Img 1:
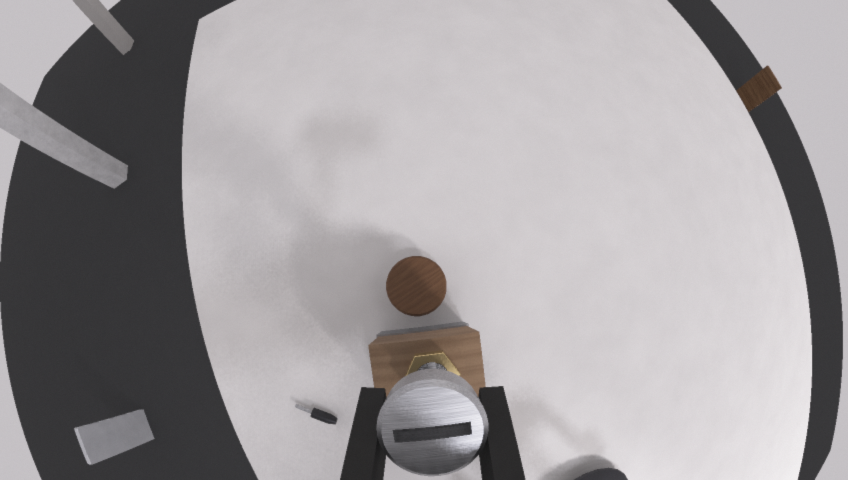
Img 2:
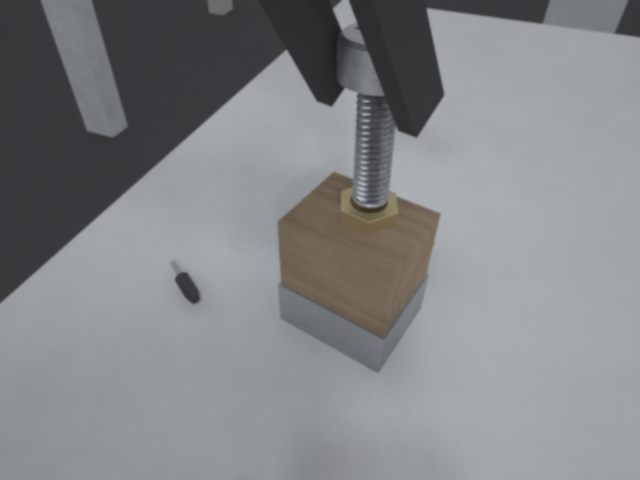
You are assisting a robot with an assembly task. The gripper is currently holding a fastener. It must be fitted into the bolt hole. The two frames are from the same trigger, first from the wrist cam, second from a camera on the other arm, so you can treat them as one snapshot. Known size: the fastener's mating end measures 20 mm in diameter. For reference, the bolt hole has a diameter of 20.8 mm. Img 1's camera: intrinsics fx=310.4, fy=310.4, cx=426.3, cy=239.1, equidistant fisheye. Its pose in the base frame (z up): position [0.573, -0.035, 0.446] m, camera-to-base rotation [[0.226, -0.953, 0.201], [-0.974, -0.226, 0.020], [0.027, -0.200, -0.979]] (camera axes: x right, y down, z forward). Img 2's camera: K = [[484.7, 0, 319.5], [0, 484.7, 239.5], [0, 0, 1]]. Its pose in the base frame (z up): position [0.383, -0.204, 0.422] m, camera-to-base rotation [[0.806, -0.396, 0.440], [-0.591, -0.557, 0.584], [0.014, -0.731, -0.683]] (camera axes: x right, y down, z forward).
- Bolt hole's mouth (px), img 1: (432,378)
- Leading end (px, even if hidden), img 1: (432,377)
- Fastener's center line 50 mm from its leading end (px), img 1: (432,401)
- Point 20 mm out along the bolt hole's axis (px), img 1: (433,387)
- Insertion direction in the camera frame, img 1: [-0.03, 0.20, 0.98]
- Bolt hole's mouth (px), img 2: (368,201)
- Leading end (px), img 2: (370,197)
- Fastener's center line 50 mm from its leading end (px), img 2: (376,112)
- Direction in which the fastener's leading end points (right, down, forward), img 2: [0.01, 0.76, 0.65]
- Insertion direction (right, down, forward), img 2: [-0.01, 0.73, 0.68]
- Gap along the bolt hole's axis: 1.8 mm
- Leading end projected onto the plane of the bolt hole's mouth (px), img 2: (369,200)
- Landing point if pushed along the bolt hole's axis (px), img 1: (432,376)

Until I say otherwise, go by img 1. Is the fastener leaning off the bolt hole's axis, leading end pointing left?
No

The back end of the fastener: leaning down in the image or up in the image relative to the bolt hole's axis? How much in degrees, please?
Up, 1 degree

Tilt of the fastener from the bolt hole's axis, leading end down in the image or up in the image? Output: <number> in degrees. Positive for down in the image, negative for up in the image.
1

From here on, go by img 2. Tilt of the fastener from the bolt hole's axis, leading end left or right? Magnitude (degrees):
Right, 2 degrees

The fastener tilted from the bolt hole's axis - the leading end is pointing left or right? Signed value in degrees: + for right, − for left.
2
